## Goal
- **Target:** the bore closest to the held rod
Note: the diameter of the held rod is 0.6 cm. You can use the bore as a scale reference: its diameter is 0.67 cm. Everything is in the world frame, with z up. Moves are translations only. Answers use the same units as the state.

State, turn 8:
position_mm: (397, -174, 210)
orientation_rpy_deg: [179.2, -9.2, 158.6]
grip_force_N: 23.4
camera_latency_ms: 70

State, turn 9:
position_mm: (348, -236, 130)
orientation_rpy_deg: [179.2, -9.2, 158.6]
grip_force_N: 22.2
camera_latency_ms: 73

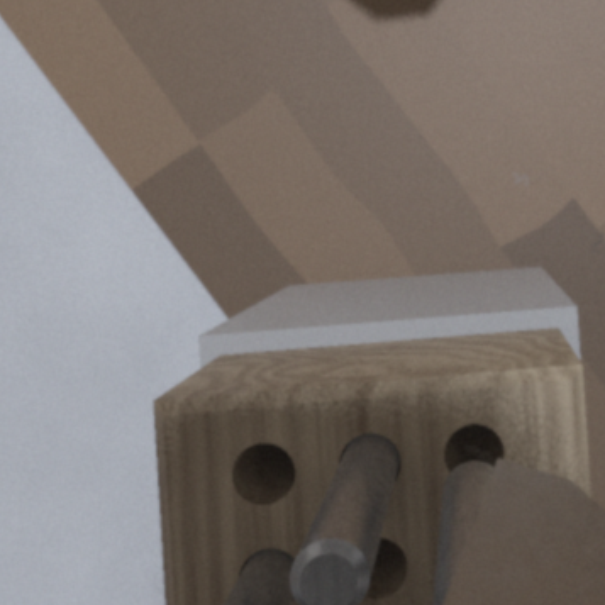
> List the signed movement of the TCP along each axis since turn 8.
(-49, -62, -80)
